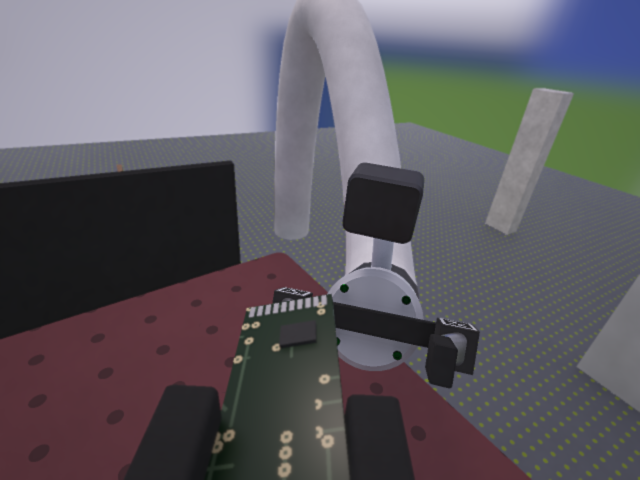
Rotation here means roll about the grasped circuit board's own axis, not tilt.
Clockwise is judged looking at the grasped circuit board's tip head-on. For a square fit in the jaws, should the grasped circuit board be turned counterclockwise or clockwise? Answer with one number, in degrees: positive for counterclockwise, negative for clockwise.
14
